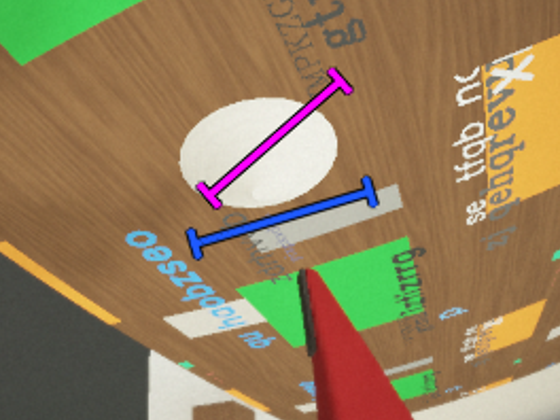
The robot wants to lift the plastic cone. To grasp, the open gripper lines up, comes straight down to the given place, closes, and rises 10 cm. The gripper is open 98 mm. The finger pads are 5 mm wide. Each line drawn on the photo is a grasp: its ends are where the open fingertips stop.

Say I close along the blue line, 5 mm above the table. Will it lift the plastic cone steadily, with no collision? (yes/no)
no
